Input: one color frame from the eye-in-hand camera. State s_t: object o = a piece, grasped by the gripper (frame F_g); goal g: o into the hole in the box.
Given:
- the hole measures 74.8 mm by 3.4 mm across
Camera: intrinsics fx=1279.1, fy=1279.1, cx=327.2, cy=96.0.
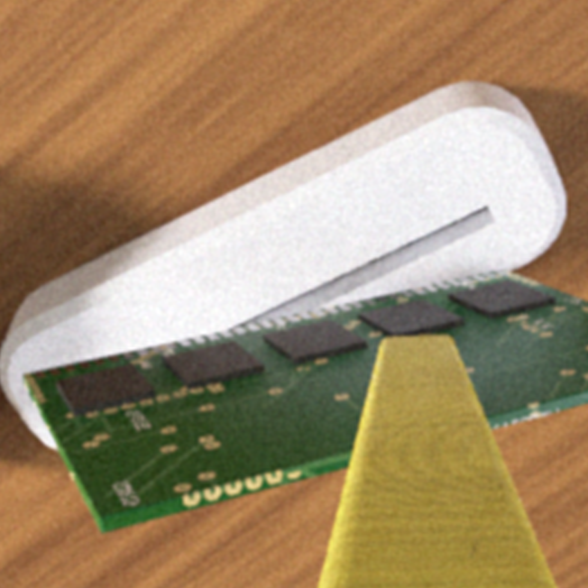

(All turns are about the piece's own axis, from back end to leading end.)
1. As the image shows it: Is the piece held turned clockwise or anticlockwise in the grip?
Clockwise
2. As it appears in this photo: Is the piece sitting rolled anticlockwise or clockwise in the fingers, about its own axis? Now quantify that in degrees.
3° clockwise
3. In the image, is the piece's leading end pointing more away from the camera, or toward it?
Away
